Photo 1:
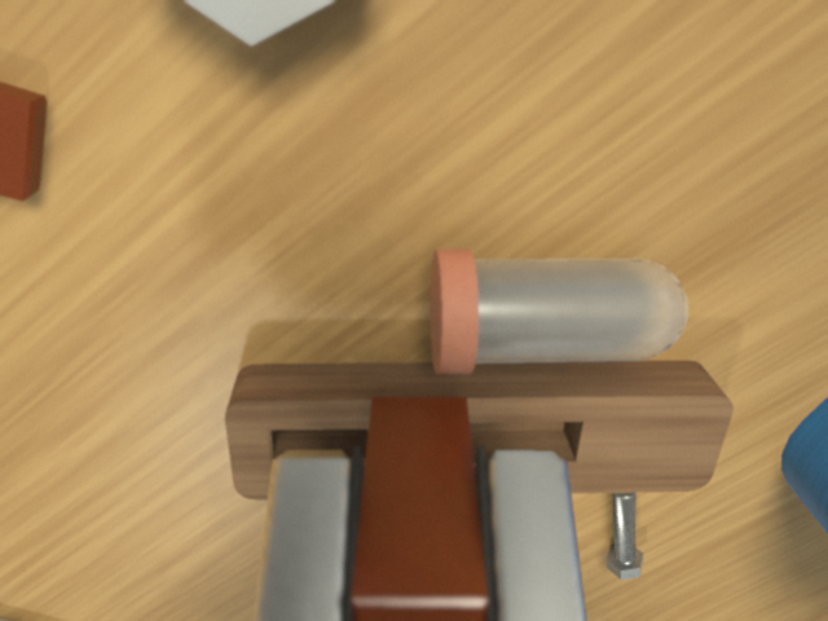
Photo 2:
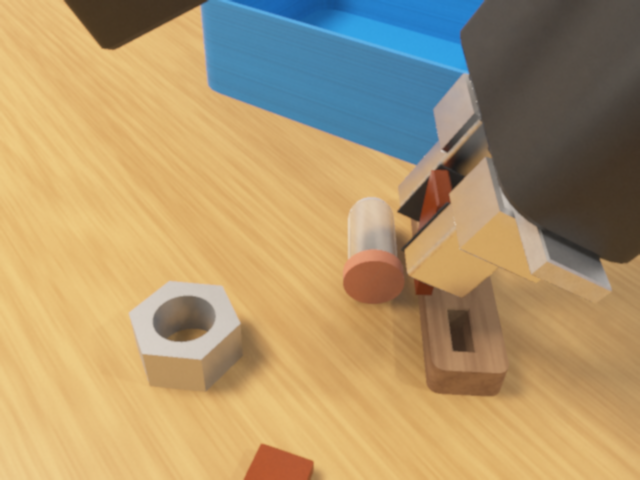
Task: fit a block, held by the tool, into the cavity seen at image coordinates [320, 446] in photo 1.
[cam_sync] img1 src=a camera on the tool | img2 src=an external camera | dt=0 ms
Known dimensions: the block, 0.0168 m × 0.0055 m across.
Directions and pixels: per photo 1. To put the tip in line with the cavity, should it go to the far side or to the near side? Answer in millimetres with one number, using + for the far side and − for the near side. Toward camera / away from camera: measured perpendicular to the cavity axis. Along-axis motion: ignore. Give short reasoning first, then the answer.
Photo 1: tip at (419,407), cavity at (320,446)
Photo 2: tip at (421,277), cavity at (460,329)
Let g be the gap along the axis, d the offset away from photo 1's camera, and s the offset to the right in photo 1
s ≈ 18.4 mm
In photo 1 it looks -8.0 mm out along the axis: 0.64 g + 0.76 d - 0.08 s = -8.0
In photo 2 it looks -17.5 mm across the axis (right is positive): 0.96 d - 0.29 s = -17.5
Solving: g = 4.8 mm, d = -12.7 mm
Final answer: 12.7
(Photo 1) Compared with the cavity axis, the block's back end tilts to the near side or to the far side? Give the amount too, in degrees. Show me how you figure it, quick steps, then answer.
If it were straight, the block would be seen about 37° from end-on
It's seen about 38° from end-on
Its back end leans 38 - 37 = 1° to the far side, so its tip points to the near side
Final answer: Far side, 1 deg
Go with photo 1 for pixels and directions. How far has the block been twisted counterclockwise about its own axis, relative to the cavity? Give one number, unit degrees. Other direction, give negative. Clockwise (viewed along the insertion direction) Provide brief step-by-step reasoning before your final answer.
Across its tip, its midline runs from (376,407) to (462,407)
Matched to the cavity, that would run from (376,406) to (462,408)
So it's rolled about 2° counterclockwise
Final answer: 2
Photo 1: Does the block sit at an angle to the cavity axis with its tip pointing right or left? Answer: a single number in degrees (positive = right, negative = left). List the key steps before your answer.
Tip at (419,407)
30 mm back along its center line: (419,540)
If it were straight, that would be at (434,537)
The difference has a component of 14.4 px left
At about 7.11 px/mm, that's 14.4 / 7.11 = 2.0 mm
Its back end leans asin(2.0 / 30) = 4° that way, so its tip points right
Final answer: 4
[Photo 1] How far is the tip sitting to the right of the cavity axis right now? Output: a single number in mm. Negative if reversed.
18.4
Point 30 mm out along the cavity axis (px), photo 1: (308,573)
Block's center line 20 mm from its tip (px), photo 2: (430,237)
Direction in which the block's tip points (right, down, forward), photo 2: [-0.05, 0.69, 0.72]
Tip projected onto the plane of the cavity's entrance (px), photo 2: (419,287)
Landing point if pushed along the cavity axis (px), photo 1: (417,391)
